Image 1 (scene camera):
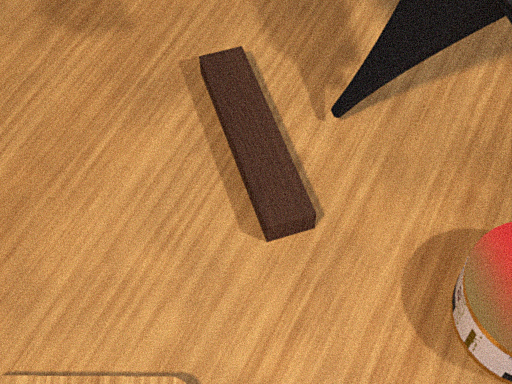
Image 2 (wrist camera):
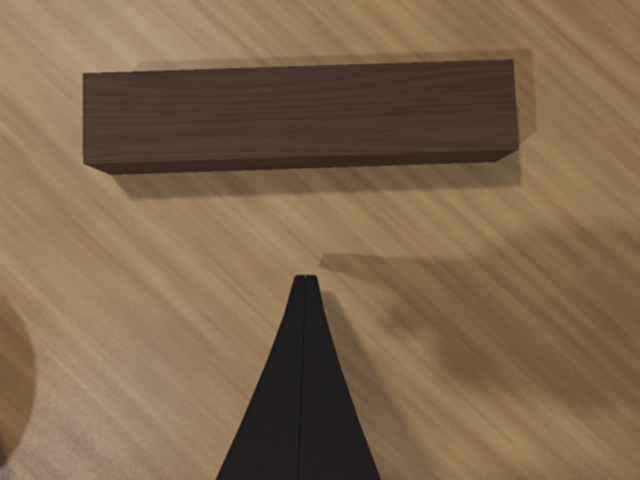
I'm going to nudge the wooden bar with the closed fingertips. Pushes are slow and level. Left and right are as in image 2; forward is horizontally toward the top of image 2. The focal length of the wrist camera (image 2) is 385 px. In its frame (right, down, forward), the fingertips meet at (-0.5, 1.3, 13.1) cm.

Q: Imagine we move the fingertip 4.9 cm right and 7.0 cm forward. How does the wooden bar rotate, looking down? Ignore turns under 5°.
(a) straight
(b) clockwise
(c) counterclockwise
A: c

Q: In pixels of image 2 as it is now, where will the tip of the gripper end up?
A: (447, 76)

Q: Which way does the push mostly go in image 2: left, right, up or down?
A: up

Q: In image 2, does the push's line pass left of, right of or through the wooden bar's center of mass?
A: Right of it

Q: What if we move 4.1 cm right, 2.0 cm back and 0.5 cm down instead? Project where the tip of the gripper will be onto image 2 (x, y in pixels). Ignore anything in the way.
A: (423, 333)
